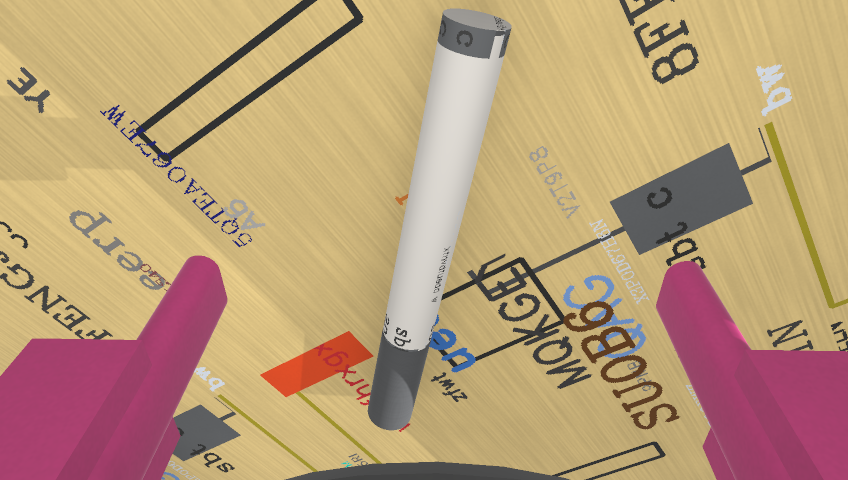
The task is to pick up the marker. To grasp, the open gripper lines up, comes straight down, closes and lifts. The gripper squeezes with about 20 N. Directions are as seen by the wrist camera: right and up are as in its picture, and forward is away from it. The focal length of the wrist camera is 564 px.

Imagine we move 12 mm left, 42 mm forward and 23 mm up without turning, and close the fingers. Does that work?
Yes.
